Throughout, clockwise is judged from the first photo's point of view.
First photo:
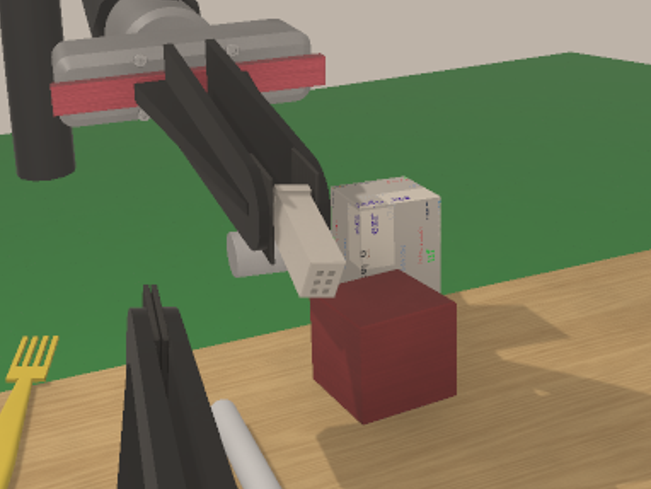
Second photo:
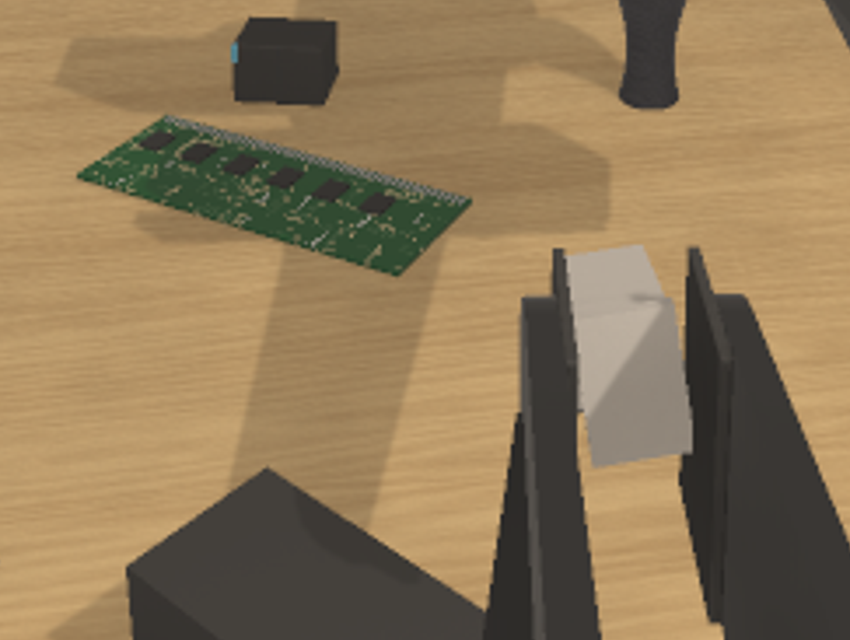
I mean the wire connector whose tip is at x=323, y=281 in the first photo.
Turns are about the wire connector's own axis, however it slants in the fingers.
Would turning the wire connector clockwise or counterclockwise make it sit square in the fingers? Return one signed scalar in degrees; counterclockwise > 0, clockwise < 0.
8.3
